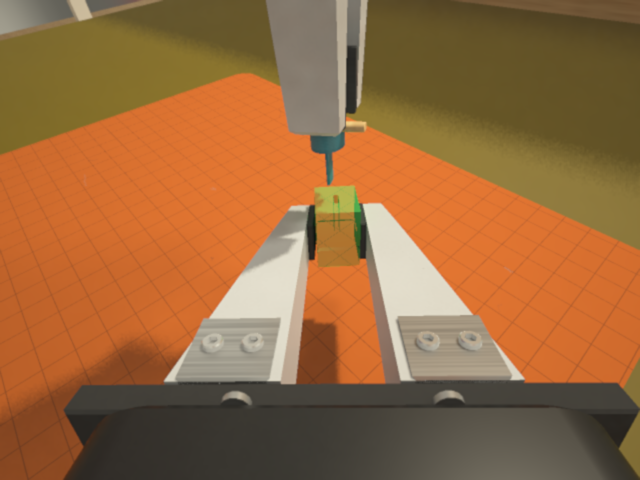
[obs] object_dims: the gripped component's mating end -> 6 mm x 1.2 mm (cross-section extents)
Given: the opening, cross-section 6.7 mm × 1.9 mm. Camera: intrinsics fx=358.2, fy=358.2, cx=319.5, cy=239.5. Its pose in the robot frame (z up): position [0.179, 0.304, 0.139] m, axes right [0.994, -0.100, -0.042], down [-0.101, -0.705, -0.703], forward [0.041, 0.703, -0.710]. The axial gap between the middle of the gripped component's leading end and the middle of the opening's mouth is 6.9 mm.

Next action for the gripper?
Roll the gripped component 16° anticlockwise, as seen from its back end. Shift the gripped component 1.9 mm to the right. Then guide it straight in.
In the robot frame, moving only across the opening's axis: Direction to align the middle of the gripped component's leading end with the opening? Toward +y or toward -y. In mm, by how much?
+y, 0.2 mm
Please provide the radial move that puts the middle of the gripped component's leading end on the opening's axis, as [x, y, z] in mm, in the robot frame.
[1.9, 0.2, -0.1]
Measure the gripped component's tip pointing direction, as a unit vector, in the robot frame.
[0.01, -0.20, -0.98]
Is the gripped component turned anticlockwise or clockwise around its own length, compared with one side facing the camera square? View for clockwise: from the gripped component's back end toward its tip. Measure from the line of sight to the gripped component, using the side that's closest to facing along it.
Clockwise
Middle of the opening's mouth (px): (336, 198)
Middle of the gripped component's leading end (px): (330, 181)
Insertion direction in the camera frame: [0.04, 0.83, 0.56]
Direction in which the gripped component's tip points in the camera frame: [0.07, 0.83, 0.56]
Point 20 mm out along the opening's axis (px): (335, 144)
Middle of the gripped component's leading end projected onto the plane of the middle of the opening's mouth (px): (330, 199)
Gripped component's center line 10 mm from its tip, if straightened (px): (329, 154)
